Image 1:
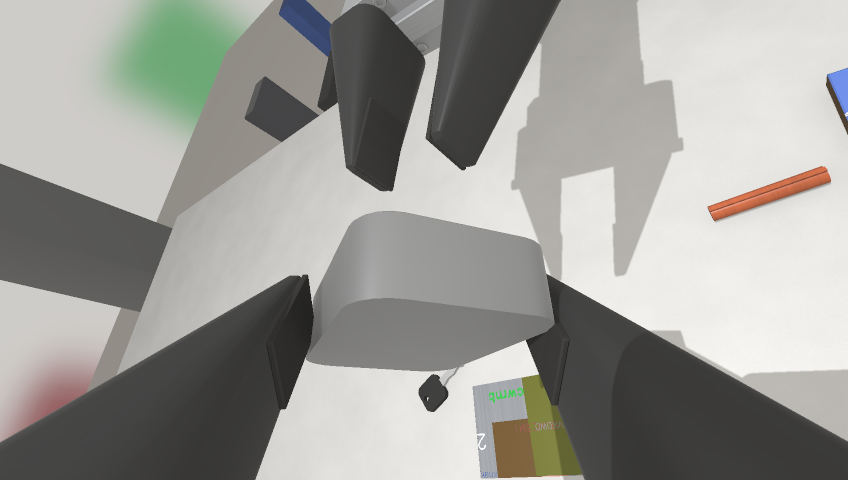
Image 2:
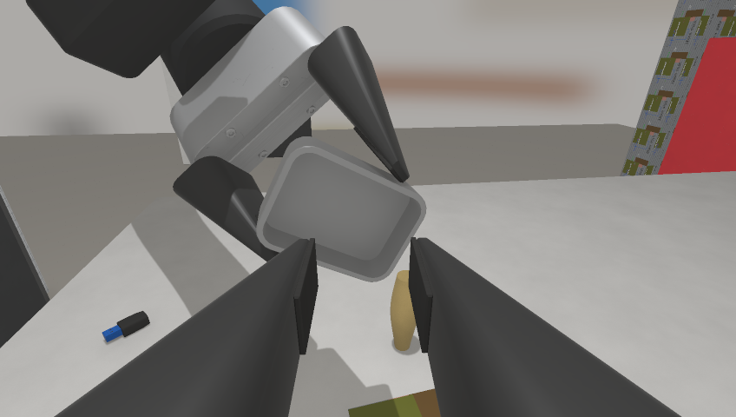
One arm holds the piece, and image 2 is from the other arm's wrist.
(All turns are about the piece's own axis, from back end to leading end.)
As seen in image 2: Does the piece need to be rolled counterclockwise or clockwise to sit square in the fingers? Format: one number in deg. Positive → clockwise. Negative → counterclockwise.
22
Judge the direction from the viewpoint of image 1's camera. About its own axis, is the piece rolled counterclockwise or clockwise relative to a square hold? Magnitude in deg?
Clockwise, 22°
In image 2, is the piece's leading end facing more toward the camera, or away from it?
Toward
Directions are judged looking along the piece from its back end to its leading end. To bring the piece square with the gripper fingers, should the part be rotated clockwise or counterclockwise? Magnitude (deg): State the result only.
Counterclockwise, 22°
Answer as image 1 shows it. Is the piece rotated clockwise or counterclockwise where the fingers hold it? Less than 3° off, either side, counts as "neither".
Clockwise
